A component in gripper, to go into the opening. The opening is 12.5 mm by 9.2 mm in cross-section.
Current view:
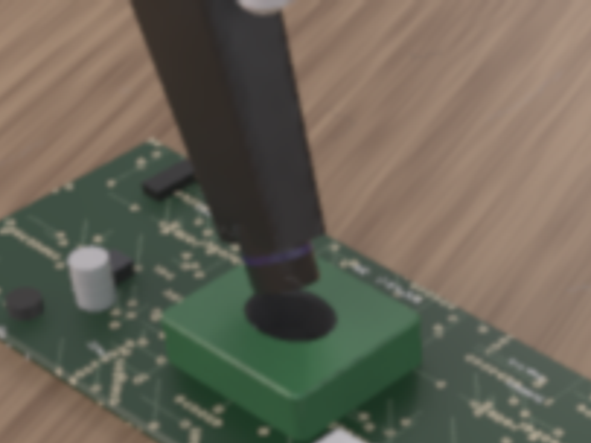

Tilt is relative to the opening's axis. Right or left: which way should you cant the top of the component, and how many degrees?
Right, 9 degrees
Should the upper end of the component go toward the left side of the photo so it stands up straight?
No
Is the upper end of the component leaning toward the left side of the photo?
Yes
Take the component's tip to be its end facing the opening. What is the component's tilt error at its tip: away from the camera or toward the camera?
The tip is off by 25° toward the camera.
